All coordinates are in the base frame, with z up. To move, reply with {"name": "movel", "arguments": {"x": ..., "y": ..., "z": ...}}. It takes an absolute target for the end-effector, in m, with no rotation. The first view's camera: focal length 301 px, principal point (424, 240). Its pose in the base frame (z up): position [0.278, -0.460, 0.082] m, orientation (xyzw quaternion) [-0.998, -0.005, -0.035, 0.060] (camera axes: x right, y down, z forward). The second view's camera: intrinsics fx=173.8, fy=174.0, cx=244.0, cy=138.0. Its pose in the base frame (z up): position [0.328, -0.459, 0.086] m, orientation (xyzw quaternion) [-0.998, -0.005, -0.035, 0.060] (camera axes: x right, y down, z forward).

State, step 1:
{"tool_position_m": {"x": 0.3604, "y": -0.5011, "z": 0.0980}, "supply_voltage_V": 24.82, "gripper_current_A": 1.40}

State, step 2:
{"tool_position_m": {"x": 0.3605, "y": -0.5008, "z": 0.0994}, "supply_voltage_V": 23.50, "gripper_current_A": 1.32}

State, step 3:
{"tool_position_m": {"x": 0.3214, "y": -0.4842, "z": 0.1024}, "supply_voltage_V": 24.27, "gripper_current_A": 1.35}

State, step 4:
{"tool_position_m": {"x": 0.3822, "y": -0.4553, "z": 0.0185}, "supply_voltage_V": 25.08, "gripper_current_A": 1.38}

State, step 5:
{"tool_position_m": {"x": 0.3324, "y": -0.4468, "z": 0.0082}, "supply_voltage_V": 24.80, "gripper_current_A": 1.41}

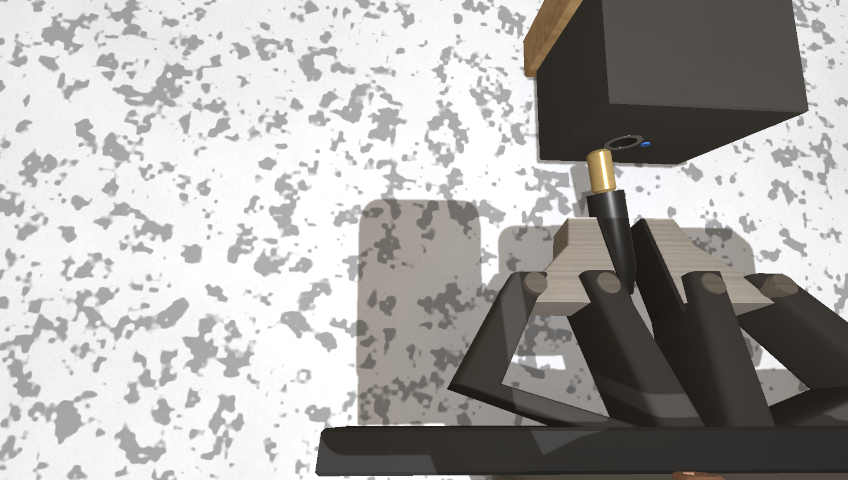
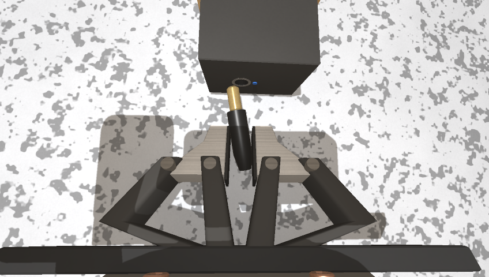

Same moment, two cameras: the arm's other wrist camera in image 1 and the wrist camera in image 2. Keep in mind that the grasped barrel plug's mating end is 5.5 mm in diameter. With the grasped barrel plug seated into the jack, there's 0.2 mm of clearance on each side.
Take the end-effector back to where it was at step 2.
{"name": "movel", "arguments": {"x": 0.3605, "y": -0.5008, "z": 0.0994}}
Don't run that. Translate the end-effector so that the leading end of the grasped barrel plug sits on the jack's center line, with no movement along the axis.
{"name": "movel", "arguments": {"x": 0.3362, "y": -0.4468, "z": 0.0122}}
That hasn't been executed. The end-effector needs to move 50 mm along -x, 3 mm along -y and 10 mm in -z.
{"name": "movel", "arguments": {"x": 0.2824, "y": -0.4498, "z": -0.0018}}
